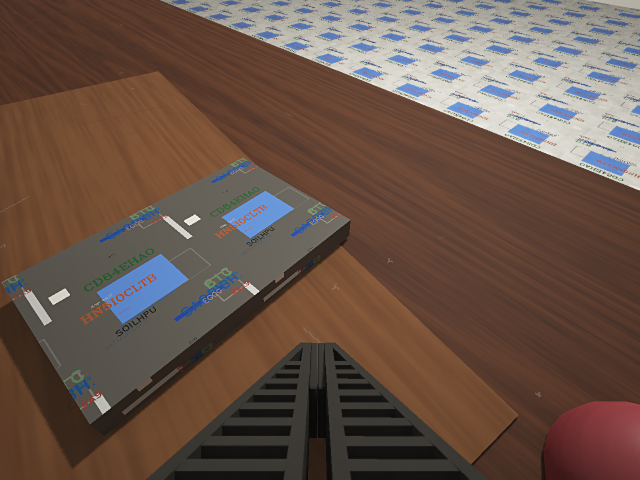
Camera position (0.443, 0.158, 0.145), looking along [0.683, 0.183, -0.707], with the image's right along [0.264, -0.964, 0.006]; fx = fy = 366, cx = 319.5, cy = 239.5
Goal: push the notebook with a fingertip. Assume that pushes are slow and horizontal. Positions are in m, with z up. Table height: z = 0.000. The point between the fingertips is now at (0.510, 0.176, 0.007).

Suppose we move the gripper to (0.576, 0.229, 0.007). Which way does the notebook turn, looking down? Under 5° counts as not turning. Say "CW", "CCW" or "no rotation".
CCW
